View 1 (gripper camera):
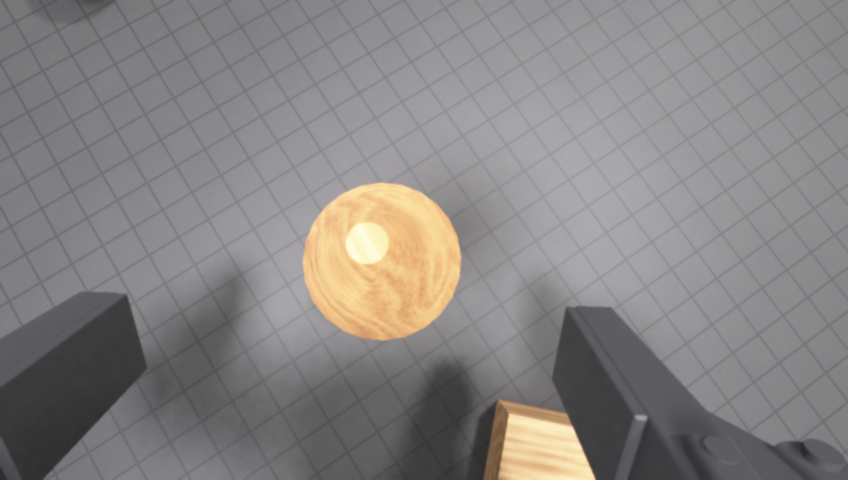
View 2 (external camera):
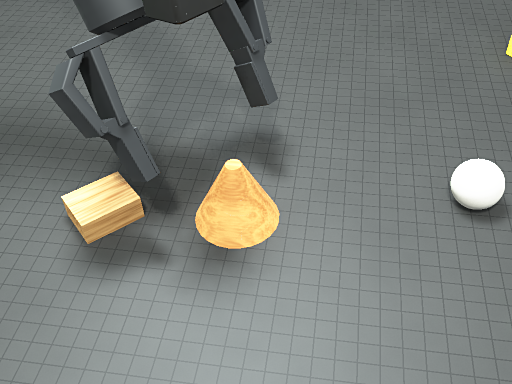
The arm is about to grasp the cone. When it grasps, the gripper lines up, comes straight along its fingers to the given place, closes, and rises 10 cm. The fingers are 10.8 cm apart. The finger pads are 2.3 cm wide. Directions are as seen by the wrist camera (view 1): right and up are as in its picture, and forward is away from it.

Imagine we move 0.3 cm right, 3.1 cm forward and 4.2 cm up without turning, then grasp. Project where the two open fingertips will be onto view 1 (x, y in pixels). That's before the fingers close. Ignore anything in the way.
(215, 184) and (537, 195)

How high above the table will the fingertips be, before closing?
4.0 cm

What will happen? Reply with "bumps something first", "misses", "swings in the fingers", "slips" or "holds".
slips

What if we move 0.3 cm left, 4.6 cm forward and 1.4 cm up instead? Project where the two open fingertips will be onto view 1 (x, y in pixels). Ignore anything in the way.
(218, 266) and (508, 275)

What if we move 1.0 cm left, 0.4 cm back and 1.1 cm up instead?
(84, 289) and (522, 302)
